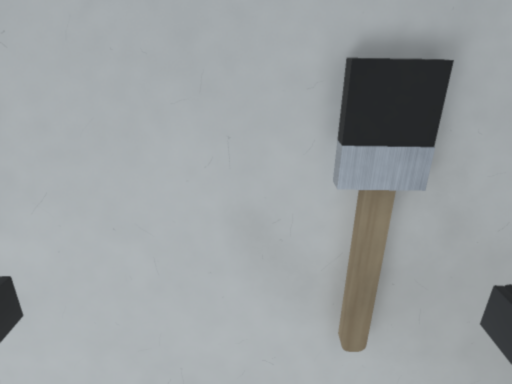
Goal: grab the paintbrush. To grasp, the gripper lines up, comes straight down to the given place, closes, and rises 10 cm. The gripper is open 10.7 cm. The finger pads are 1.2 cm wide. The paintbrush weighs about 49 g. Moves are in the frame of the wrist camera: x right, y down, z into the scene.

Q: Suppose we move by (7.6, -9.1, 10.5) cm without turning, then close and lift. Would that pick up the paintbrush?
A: Yes.

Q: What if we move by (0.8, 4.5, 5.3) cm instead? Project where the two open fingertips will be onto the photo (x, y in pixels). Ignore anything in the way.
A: (135, 371) and (416, 376)
